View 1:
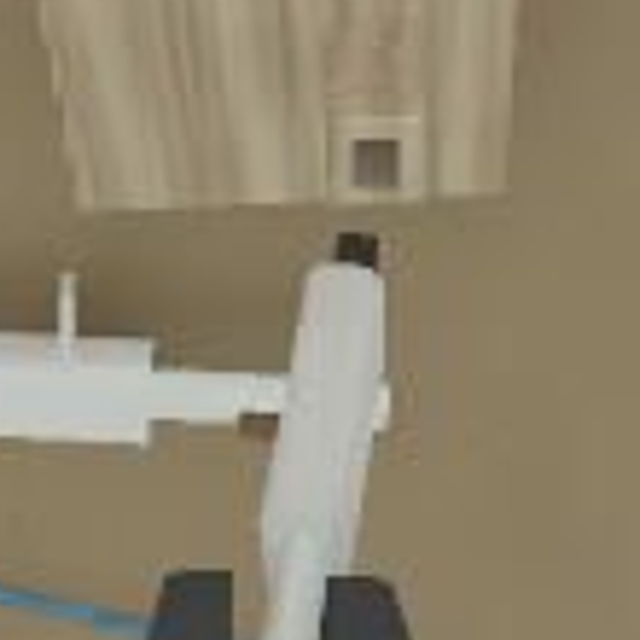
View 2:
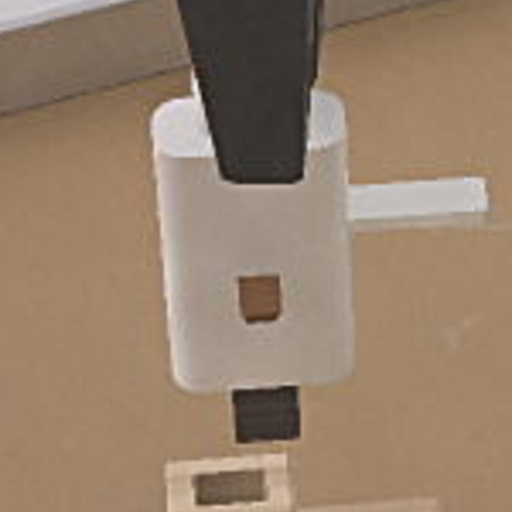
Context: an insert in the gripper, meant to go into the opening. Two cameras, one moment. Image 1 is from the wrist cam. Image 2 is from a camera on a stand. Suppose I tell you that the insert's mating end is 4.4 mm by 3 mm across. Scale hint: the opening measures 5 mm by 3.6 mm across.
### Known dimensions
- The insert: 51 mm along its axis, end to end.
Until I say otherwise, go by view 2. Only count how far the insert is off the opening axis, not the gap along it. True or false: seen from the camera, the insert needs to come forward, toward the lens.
False

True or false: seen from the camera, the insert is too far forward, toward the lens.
True

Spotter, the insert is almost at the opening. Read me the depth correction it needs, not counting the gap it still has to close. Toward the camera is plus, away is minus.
-1 mm

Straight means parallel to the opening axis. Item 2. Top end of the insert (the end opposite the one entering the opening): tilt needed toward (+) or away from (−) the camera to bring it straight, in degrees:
-9°

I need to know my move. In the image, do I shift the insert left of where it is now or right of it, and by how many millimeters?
Left of it, 3 mm

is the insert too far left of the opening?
no

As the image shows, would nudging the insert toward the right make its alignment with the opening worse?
Yes

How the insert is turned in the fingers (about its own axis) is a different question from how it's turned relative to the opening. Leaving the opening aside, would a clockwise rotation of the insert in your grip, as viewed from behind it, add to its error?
No

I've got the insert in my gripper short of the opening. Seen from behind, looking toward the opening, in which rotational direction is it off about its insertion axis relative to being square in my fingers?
Counter-clockwise
